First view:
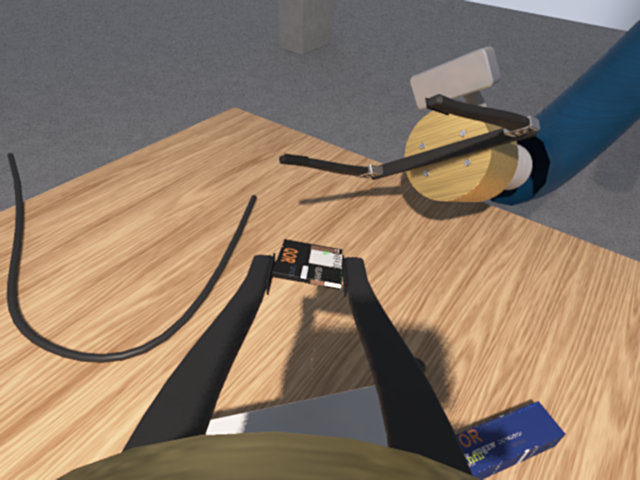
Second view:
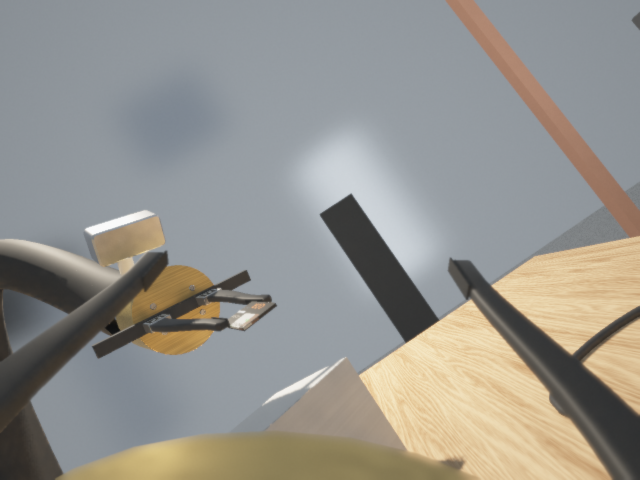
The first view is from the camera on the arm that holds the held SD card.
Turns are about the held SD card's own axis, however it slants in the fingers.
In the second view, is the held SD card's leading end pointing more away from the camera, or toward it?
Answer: toward
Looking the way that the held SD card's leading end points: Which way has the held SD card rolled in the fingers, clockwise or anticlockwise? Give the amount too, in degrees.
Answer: 8° clockwise
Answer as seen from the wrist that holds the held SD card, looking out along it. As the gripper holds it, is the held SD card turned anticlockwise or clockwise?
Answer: clockwise
